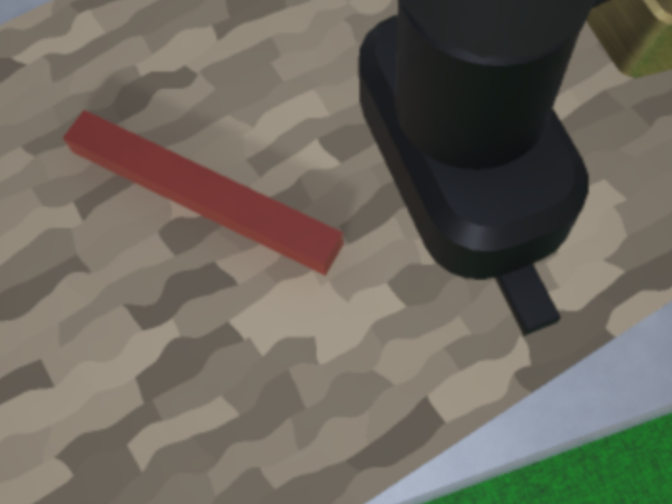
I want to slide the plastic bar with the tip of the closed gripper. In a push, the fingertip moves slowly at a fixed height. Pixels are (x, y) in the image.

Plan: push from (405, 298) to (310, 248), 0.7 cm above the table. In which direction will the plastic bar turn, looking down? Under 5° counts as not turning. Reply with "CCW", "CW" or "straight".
straight
